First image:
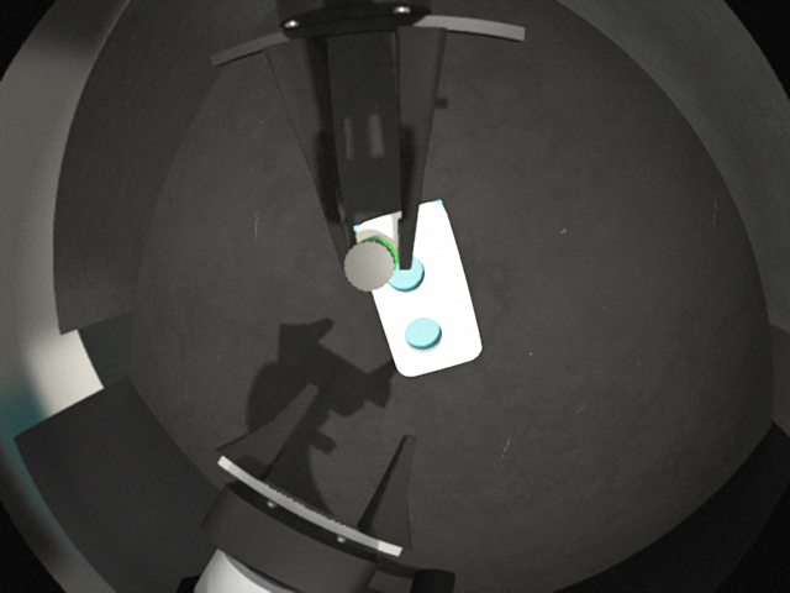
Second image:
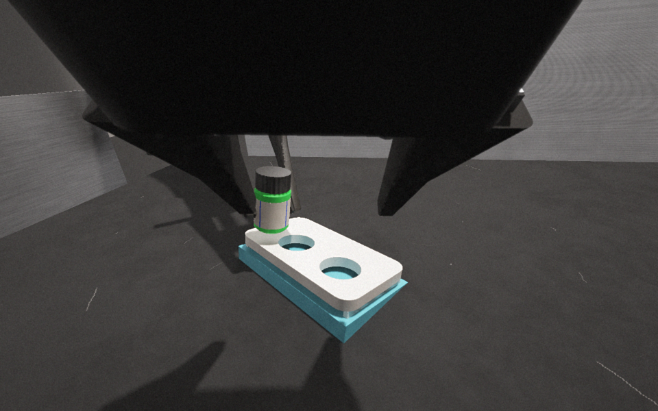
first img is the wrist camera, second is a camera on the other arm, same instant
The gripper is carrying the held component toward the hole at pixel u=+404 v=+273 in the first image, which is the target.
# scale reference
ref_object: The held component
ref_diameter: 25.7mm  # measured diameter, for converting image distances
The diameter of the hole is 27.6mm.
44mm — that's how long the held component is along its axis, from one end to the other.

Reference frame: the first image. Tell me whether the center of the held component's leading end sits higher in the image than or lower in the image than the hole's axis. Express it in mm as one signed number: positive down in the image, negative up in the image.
-12
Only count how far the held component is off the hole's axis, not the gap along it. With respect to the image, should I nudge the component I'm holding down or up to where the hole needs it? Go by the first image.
down
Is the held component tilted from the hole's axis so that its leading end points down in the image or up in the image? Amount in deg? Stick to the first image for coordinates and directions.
Up, 5 deg
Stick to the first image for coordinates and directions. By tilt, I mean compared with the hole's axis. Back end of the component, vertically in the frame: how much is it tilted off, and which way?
5°, down
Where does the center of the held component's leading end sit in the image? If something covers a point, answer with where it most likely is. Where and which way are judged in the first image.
(379, 255)
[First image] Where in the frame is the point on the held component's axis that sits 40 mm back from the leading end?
(370, 265)
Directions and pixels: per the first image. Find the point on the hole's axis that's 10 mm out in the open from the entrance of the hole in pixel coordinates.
(404, 275)
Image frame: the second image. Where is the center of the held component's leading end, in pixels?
(271, 226)
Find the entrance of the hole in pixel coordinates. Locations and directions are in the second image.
(296, 242)
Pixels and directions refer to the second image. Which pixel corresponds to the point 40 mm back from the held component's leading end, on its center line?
(273, 176)
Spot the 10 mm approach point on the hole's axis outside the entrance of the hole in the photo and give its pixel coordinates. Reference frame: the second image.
(297, 230)
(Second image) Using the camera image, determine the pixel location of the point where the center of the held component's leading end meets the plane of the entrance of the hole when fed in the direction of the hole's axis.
(271, 238)
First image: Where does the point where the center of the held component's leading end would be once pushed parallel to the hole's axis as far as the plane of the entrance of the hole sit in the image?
(381, 254)
